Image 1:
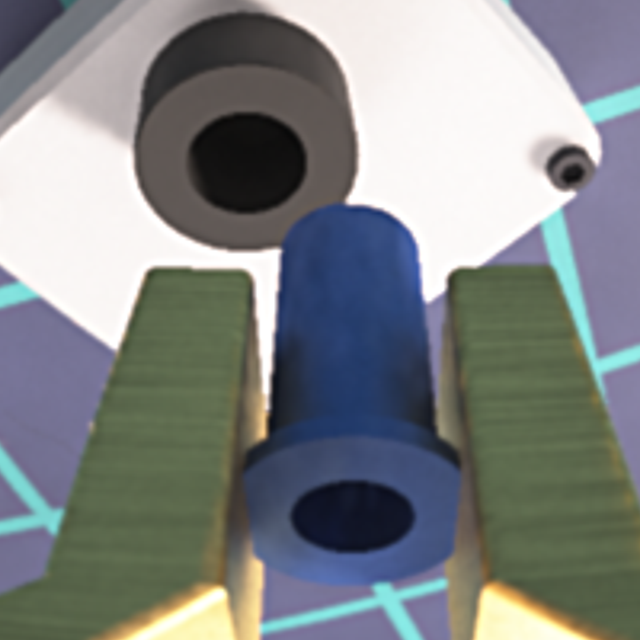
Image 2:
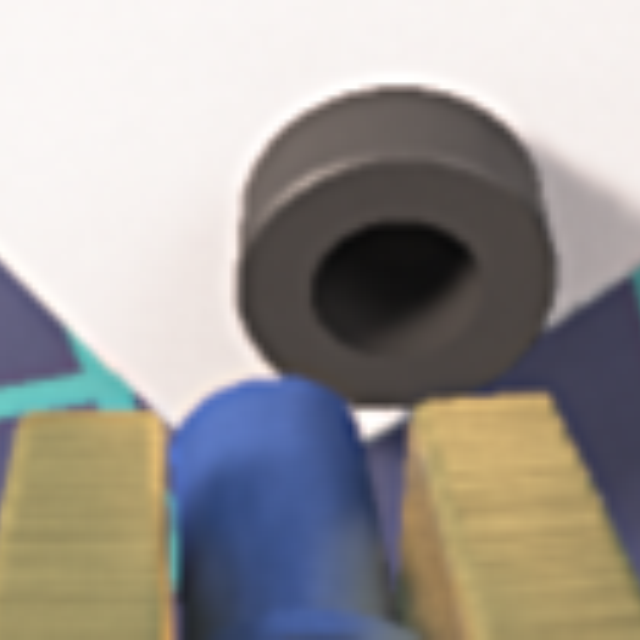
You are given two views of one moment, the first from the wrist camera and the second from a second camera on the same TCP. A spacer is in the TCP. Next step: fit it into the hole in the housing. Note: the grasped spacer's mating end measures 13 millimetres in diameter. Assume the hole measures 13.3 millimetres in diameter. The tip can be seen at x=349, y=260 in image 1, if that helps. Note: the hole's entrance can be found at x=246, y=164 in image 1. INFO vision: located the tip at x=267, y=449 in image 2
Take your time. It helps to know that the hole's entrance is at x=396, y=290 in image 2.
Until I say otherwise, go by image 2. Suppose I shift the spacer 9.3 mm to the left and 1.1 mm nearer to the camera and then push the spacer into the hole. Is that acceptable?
Not yet. That move goes the wrong way. Swing the spacer's back end 5° to the left, pivoting on its tip. Move the spacer 9.3 mm to the right and 1.1 mm nearer to the camera. Then push it straight in.
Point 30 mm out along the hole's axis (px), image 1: x=253, y=357
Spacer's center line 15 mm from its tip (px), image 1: x=351, y=374
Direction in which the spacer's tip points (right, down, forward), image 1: [-0.03, -0.46, 0.89]
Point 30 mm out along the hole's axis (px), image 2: x=410, y=523
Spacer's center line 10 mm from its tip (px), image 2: x=278, y=536
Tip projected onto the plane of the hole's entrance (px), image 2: x=275, y=305
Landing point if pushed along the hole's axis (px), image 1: x=331, y=147
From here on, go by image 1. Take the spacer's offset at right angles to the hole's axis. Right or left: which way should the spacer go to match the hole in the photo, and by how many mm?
Left, 9.3 mm
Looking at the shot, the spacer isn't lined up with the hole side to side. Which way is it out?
Right
